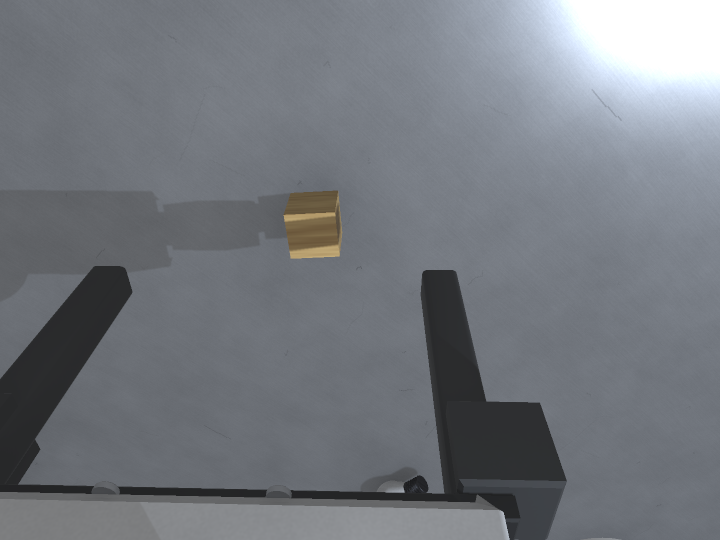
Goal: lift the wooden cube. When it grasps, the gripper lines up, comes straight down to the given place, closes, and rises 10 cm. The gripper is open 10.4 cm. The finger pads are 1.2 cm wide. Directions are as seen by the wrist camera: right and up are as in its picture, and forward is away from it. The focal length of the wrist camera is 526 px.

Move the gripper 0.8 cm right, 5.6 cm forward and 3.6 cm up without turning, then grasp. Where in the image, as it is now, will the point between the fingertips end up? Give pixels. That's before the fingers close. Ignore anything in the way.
(311, 200)

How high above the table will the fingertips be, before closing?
0.5 cm

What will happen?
It's held firmly, and lifts cleanly.

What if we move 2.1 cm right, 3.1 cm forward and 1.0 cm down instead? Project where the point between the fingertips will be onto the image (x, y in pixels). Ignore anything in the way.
(336, 303)

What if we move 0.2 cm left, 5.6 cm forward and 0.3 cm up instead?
(290, 272)

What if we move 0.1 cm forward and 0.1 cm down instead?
(275, 283)

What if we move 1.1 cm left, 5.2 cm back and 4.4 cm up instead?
(197, 116)
